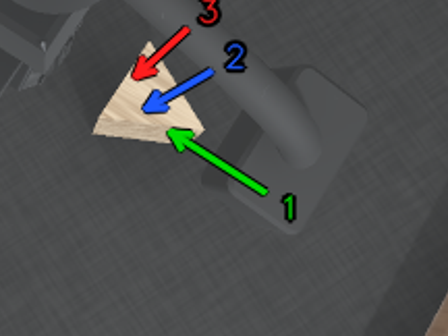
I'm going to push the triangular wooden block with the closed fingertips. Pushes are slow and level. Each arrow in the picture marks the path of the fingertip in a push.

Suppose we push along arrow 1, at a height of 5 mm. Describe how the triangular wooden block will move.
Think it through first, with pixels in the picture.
The push goes from (264, 191) to (171, 132).
In the picture, it goes mostly left.
The center of mass is at (144, 105). Projected to the push's height, it's at (140, 112).
The push's line passes through the center of mass.
Pushing left, through the center of mass, slides it with almost no turn.
Answer: It slides along with almost no turn.
